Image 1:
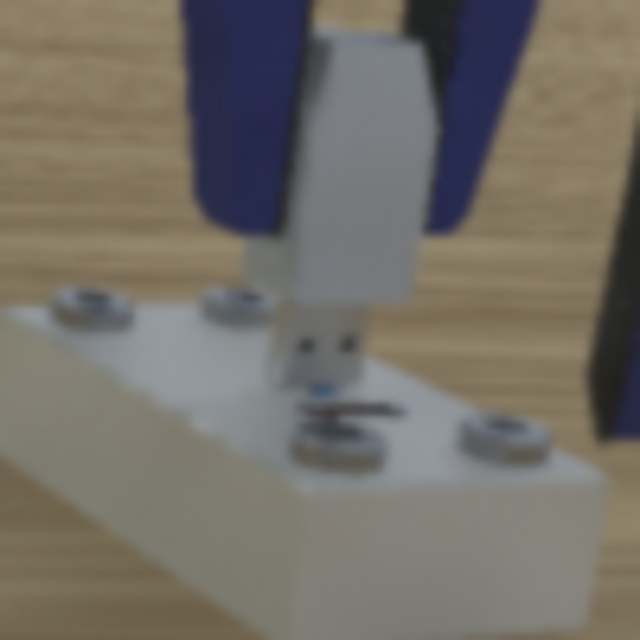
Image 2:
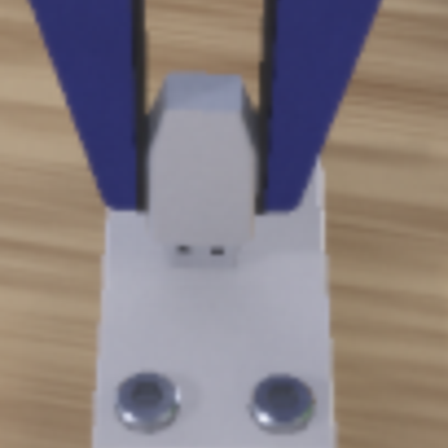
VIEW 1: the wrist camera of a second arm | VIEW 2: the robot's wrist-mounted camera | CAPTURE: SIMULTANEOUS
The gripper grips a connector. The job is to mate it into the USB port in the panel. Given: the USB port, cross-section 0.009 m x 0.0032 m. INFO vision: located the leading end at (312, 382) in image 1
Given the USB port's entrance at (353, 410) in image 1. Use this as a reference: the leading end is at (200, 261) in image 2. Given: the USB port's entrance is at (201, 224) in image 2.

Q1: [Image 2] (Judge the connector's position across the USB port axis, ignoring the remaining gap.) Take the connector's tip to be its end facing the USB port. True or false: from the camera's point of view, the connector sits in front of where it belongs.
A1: True
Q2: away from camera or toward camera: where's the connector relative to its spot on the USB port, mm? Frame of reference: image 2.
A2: toward camera, 5.9 mm
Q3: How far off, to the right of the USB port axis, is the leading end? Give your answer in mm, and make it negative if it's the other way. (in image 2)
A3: -0.1
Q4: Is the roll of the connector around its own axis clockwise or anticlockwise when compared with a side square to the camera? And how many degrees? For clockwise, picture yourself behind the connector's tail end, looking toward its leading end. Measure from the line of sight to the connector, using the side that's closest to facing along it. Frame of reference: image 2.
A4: 0°
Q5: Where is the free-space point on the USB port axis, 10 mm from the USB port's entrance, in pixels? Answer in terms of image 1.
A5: (372, 278)
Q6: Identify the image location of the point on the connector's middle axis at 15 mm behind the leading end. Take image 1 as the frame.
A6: (340, 186)
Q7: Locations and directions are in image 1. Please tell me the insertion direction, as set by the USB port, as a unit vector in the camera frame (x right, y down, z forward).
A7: [-0.11, 0.95, 0.29]
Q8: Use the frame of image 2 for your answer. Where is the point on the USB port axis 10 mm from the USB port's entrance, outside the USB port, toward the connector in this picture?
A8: (202, 163)
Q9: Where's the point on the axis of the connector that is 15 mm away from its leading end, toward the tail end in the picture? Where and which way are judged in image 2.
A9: (201, 168)
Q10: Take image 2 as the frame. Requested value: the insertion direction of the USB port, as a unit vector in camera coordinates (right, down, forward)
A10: [0.00, 0.66, 0.75]
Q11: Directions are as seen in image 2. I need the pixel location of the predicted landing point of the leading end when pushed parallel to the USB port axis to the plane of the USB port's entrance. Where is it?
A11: (200, 263)
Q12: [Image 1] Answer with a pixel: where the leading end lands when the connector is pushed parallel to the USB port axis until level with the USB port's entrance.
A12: (312, 388)
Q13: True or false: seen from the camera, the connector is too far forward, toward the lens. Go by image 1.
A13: False
